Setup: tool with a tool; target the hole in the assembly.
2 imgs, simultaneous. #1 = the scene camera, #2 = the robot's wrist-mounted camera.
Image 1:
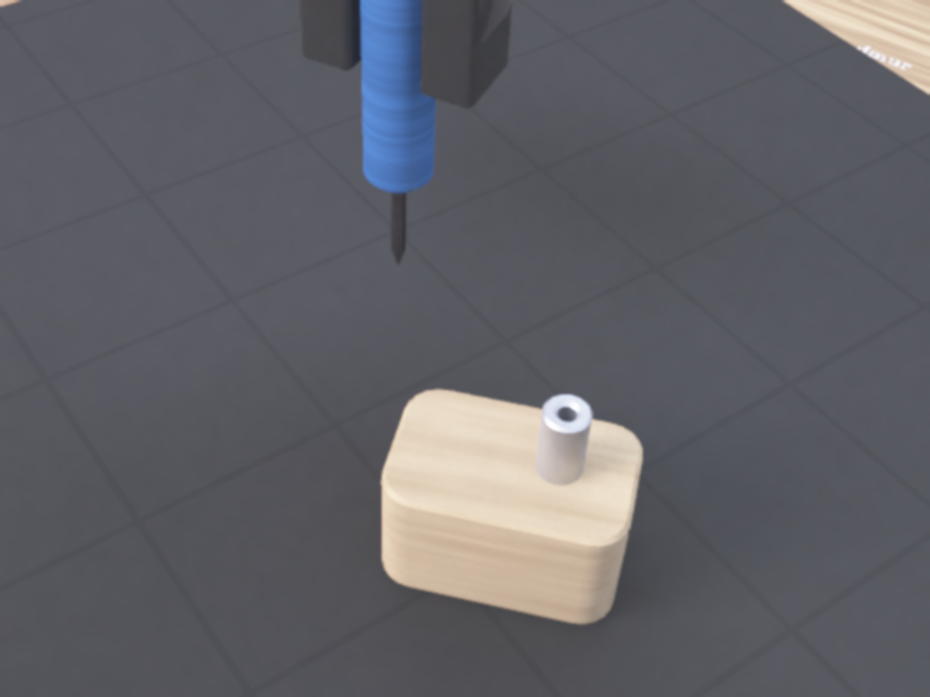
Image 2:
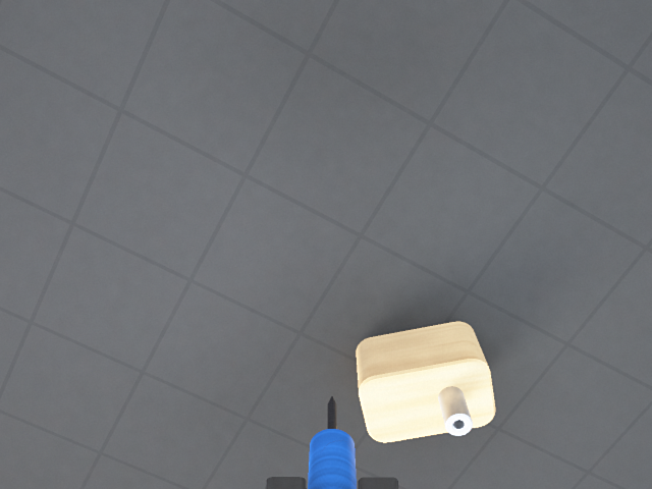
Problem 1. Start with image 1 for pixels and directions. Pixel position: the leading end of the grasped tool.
(398, 264)
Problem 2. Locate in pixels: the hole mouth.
(567, 411)
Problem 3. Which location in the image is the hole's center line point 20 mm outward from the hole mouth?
(581, 320)
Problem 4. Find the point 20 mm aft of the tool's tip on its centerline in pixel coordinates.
(398, 169)
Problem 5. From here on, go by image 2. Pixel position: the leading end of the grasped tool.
(332, 396)
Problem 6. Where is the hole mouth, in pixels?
(459, 425)
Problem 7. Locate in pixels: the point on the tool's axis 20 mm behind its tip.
(332, 447)
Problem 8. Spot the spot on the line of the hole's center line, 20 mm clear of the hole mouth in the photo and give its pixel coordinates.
(474, 476)
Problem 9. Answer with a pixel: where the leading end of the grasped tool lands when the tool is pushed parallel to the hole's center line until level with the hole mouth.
(332, 386)
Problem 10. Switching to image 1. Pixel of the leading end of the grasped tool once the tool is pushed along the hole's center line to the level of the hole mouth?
(398, 284)
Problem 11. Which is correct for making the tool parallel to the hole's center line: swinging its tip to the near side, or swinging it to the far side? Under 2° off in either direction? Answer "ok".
ok
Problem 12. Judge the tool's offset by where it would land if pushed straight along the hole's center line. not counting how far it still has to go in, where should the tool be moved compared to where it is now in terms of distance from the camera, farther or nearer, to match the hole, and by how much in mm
nearer, 25.9 mm
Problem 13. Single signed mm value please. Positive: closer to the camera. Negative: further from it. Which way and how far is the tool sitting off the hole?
-25.9
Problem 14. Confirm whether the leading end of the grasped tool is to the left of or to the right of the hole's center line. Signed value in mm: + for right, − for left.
-28.8
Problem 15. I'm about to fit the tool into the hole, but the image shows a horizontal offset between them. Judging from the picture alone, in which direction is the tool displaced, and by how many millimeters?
Left, 28.8 mm.
